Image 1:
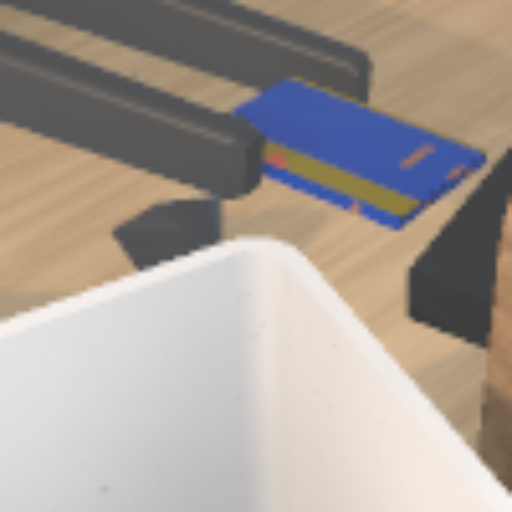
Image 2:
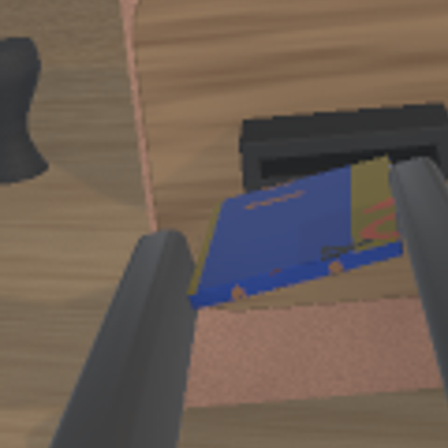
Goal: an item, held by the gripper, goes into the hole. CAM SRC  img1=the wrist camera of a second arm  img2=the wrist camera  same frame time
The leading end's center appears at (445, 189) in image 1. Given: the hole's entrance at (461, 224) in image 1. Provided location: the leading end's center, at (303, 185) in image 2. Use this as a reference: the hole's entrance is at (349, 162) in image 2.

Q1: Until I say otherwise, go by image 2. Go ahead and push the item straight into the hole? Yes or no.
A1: No. Swing the item's tail end 2° right, pivoting on its leading end. Roll it 11° clockwise, as seen from its tail end. Shift the item 0.0064 m right and 0.0011 m to the near side. Then guide it straight in.
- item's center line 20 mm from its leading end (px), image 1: (316, 138)
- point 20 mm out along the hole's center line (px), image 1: (324, 173)
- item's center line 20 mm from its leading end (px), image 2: (298, 237)
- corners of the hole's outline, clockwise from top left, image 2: (259, 160), (437, 145), (438, 164), (261, 179)
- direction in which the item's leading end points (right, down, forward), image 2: [0.04, -0.33, 0.94]
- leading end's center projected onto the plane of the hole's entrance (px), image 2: (303, 173)
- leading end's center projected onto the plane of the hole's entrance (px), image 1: (483, 203)
